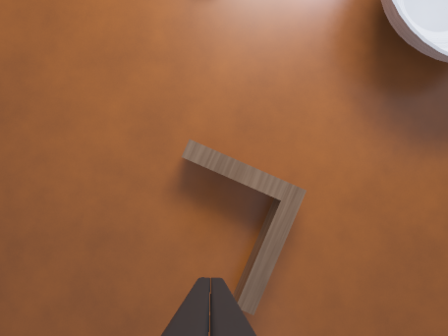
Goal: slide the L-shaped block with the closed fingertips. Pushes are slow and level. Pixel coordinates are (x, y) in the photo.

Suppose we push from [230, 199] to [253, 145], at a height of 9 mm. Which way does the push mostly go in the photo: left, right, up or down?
up

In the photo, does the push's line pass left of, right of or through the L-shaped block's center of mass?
Left of it

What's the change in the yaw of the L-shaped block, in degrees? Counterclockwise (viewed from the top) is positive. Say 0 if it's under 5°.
-13
